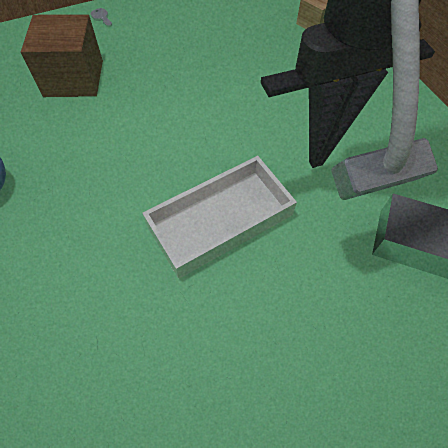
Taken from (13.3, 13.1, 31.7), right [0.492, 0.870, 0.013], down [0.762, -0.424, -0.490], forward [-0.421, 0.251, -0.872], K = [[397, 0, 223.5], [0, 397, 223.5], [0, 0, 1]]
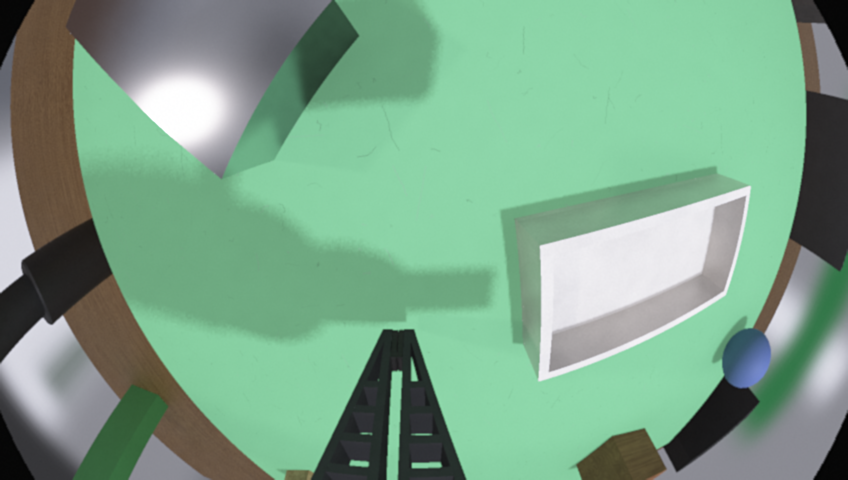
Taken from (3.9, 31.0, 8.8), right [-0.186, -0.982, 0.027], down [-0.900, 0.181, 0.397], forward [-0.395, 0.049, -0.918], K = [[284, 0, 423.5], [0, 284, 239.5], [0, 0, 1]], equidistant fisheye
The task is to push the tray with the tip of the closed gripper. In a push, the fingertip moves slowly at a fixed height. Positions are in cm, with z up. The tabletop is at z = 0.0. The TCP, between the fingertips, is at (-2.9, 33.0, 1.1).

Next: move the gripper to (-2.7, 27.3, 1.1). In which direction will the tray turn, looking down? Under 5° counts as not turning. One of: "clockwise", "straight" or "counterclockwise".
straight

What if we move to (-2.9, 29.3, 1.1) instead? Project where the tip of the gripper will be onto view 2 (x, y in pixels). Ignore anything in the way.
(500, 318)

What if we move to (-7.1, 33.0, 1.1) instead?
(421, 400)

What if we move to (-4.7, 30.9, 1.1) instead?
(463, 359)

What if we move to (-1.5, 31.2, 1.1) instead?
(442, 296)

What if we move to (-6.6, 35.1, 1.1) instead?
(374, 398)
